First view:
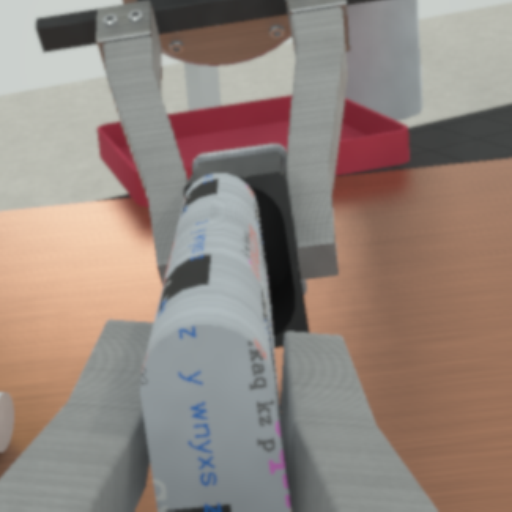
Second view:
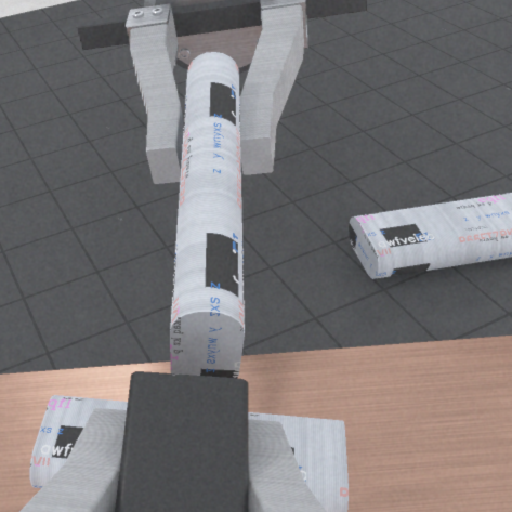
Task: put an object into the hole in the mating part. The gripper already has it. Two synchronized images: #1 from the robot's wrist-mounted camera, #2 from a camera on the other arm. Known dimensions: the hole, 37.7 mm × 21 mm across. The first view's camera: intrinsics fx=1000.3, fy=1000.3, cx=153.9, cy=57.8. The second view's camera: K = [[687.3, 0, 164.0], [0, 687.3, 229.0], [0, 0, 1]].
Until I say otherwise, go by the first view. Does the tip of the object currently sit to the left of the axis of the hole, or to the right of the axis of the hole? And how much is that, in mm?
left, 5 mm
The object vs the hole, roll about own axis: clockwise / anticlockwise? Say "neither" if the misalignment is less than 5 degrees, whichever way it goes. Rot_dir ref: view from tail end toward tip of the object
neither
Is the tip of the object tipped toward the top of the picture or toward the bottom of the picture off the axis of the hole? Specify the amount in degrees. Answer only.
up, 3.9 degrees
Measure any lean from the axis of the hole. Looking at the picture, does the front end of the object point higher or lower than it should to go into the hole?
higher
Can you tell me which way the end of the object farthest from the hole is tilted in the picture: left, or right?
Right
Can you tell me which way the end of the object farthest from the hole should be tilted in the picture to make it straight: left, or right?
Left
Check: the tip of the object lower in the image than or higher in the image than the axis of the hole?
higher
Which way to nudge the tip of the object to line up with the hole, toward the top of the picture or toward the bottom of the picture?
down
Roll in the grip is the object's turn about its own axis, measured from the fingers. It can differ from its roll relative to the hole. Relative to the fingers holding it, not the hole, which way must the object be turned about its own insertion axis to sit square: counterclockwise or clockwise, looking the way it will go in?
Clockwise
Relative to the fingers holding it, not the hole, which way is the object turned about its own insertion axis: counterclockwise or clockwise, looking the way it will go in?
Counterclockwise
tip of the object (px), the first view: [225, 245]
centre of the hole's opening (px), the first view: [246, 264]
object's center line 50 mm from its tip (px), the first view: [221, 319]
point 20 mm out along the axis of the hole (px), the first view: [244, 283]
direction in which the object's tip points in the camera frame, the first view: [0.08, -0.07, 0.99]
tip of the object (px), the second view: [205, 353]
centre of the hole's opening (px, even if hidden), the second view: [186, 415]
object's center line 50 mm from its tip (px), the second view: [209, 203]
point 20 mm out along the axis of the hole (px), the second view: [191, 339]
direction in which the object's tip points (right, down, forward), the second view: [-0.06, 0.73, -0.68]
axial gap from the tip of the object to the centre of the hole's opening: 12 mm
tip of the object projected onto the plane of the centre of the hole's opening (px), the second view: [203, 402]
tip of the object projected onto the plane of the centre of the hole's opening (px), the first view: [227, 235]
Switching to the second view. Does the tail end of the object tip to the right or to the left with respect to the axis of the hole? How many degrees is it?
left, 1.0 degrees
